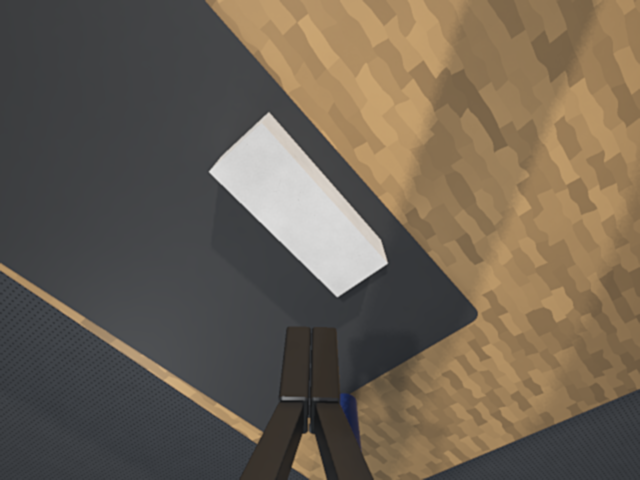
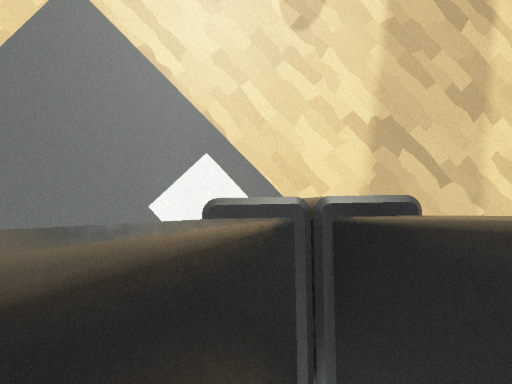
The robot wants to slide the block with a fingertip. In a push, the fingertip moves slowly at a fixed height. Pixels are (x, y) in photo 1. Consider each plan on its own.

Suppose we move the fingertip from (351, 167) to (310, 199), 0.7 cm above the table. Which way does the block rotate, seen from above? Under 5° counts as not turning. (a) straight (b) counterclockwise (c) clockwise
a

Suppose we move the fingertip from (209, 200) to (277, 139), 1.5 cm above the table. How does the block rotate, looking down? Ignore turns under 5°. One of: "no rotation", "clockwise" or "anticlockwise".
clockwise

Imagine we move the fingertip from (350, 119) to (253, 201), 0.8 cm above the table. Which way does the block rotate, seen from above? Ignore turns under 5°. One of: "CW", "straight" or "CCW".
CCW
